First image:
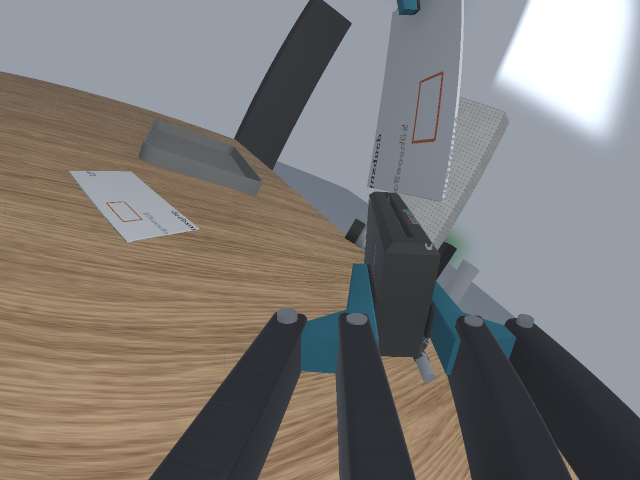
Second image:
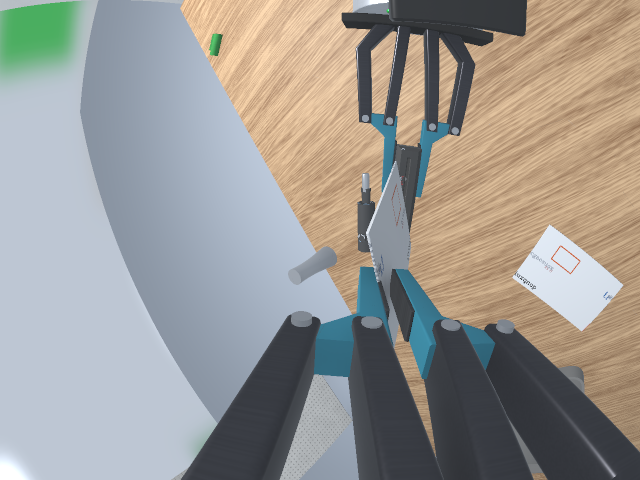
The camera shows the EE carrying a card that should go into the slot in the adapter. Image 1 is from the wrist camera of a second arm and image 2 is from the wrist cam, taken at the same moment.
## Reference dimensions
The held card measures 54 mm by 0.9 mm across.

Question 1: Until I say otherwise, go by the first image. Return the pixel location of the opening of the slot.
[395, 209]

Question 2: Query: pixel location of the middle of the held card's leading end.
[396, 192]

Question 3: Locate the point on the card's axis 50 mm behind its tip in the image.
[416, 59]

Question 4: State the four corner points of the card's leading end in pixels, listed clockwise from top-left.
[368, 187], [370, 187], [438, 201], [441, 202]

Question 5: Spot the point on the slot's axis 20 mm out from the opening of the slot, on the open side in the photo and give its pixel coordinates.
[400, 152]

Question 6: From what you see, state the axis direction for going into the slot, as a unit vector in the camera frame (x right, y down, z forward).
[-0.02, 0.93, 0.36]

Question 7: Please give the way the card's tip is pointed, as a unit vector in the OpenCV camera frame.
[-0.16, 0.97, 0.20]

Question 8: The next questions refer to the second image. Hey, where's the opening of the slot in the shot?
[403, 203]

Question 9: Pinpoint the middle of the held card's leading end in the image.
[404, 205]

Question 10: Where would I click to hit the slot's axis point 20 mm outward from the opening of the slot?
[405, 211]

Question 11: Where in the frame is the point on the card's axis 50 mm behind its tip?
[395, 249]

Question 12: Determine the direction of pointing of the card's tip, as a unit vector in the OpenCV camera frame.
[0.33, -0.48, 0.81]

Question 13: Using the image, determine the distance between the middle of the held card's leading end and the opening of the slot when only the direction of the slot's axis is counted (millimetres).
6.0 mm

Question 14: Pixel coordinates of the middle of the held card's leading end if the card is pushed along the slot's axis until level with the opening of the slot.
[403, 203]

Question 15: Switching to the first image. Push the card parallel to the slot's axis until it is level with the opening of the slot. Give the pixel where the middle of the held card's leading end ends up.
[395, 209]

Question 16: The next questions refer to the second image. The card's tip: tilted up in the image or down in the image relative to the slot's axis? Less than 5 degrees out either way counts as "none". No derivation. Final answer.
up

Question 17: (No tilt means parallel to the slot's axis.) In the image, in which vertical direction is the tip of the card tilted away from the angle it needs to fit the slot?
Up

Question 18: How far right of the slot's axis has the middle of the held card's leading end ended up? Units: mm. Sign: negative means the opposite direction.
0.1

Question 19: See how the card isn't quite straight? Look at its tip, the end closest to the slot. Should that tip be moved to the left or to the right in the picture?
Left

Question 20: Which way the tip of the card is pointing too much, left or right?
It points too much to the right.

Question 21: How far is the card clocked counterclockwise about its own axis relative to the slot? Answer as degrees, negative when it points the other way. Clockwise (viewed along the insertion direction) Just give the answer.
18

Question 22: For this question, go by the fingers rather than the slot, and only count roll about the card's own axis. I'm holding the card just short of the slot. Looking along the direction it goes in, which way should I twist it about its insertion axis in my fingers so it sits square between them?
Clockwise

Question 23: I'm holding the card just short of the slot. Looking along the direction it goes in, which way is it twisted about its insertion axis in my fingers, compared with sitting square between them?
Counterclockwise
